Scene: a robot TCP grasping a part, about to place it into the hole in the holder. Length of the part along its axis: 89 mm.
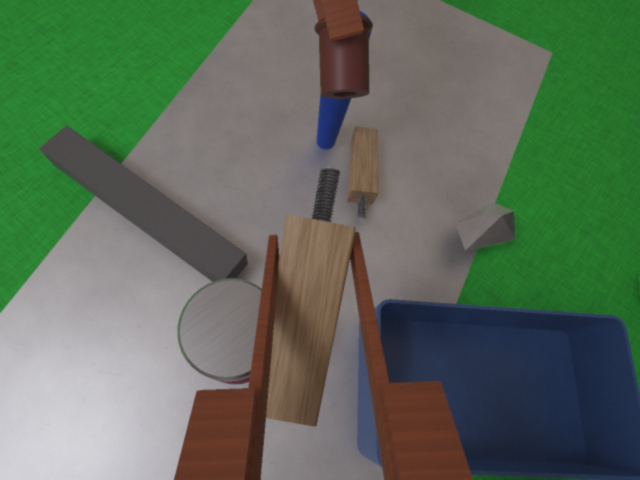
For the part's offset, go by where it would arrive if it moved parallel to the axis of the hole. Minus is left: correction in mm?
6 mm
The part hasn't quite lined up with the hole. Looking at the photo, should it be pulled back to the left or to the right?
It should be pulled back to the right.
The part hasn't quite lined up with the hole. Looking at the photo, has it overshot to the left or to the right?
It has overshot to the left.
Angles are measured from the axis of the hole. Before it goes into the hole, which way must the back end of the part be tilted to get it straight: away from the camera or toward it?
The back end must be tilted 15° away from the camera.
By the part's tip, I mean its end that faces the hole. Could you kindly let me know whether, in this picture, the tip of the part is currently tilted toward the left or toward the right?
The tip is tilted toward the right.
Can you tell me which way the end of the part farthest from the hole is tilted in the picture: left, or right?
Left
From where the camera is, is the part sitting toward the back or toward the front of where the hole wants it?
front
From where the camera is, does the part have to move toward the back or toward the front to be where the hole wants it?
back
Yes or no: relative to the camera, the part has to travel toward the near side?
No
